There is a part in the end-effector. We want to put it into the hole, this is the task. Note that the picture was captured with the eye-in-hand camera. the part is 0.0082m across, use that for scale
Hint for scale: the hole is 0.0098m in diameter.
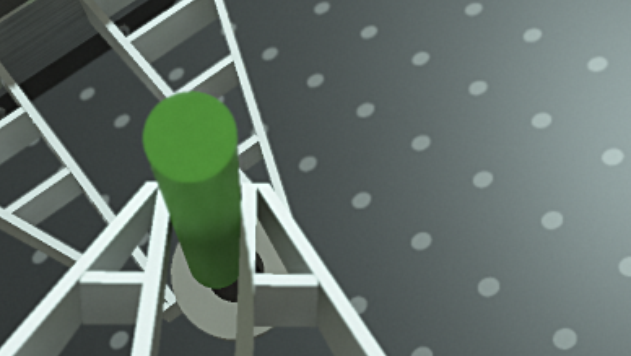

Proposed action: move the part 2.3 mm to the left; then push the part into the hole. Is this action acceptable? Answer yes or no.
No. That move goes the wrong way. Swing the part's back end 4° toward the bottom of the picture, pivoting on its leading end. Shift the part 2.3 mm to the right. Then slide it straight in.
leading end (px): (216, 259)
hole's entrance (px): (235, 272)
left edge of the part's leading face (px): (188, 259)
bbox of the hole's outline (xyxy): [206, 243, 264, 302]
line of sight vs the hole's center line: 4°
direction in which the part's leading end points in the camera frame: [-0.01, 0.35, 0.94]
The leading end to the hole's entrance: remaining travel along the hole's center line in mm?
Hard to tell from nearly end-on: about 20 to 41 mm. A look from the side would settle it.
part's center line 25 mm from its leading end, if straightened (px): (210, 243)
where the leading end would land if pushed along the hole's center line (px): (221, 273)
